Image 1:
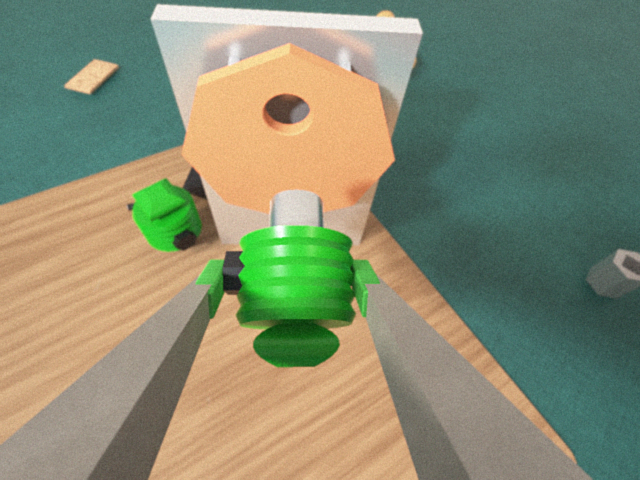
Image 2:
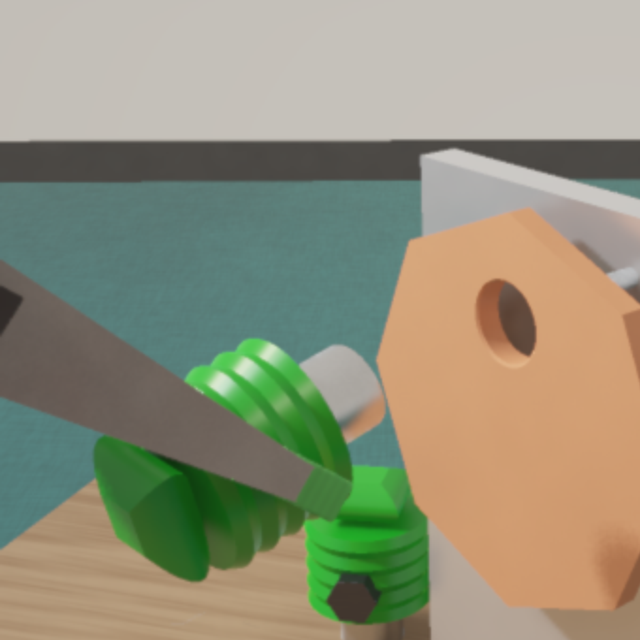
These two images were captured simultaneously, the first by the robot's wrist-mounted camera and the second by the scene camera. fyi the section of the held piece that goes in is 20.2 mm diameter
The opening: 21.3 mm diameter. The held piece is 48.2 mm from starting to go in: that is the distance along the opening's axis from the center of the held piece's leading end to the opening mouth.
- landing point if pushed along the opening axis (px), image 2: (517, 331)
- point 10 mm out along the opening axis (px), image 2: (474, 333)
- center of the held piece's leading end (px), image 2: (357, 383)
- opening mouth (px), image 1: (287, 115)
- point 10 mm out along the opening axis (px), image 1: (287, 130)
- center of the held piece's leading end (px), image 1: (296, 201)
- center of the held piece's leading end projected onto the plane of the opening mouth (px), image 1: (297, 117)
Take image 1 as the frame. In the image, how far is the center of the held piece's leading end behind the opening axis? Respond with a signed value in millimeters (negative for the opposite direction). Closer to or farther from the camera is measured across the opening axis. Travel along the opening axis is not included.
0.9
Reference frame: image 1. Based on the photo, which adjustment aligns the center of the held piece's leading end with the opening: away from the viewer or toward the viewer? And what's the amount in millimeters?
toward, 0.9 mm
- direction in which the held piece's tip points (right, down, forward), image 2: [0.68, -0.43, 0.59]
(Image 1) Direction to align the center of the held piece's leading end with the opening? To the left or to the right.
left
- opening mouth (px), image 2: (505, 323)
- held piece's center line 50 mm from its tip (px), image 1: (296, 337)
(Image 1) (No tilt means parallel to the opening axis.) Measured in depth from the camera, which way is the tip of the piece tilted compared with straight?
Toward the camera
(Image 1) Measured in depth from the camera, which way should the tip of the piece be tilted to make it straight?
Away from the camera
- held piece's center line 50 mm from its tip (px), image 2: (163, 501)
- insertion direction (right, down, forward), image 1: [-0.03, -0.84, 0.54]
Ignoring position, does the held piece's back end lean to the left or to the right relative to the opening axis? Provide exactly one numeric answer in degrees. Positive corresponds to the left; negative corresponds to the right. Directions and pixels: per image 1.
-1
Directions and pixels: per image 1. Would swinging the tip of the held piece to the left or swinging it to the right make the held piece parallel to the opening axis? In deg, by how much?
right, 1 deg
